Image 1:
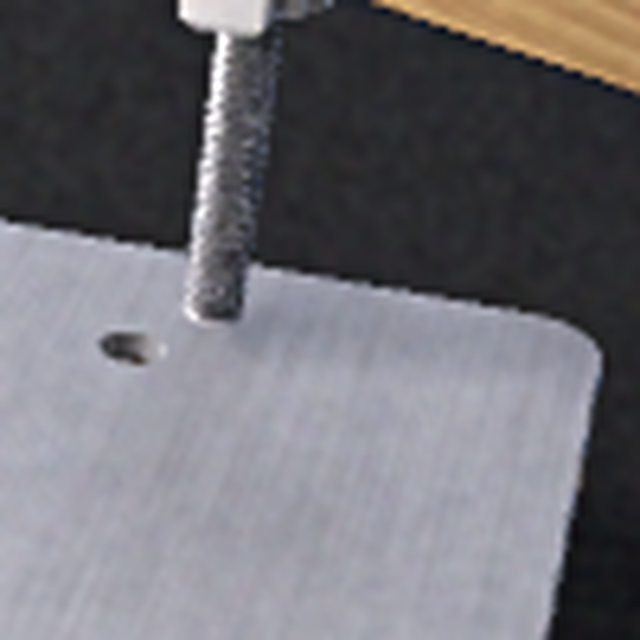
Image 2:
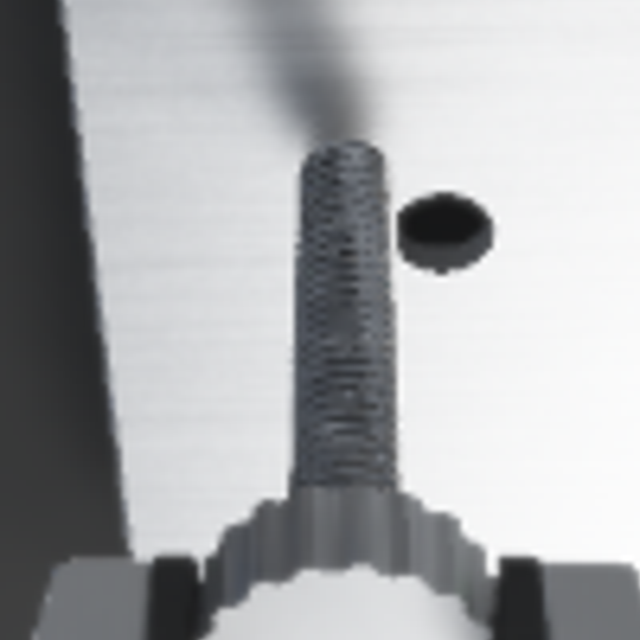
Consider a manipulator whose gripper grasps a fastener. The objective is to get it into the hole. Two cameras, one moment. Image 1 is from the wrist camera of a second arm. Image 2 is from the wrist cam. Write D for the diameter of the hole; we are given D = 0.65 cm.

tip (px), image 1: x=212, y=313
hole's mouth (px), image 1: x=132, y=347
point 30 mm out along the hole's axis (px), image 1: x=167, y=54
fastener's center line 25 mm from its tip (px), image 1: x=244, y=71
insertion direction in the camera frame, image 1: [-0.03, 0.82, 0.57]
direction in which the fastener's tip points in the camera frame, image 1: [-0.03, 0.82, 0.57]
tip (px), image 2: x=346, y=175
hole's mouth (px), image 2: x=443, y=233
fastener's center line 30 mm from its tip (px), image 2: x=346, y=544
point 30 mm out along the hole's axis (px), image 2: x=462, y=598
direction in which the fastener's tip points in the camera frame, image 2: [0.00, -0.58, 0.82]
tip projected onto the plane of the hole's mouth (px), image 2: x=346, y=154
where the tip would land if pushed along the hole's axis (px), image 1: x=209, y=332

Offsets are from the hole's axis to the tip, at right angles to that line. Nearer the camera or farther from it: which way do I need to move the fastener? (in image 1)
Nearer the camera.

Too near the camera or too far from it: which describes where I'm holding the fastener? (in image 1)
Too far from it.

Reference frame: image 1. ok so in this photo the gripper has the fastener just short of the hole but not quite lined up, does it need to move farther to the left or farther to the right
farther to the left

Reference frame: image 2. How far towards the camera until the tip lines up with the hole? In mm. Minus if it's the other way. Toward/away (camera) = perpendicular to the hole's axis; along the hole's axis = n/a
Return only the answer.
-6

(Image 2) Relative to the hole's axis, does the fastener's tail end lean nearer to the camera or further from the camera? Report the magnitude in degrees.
0 degrees
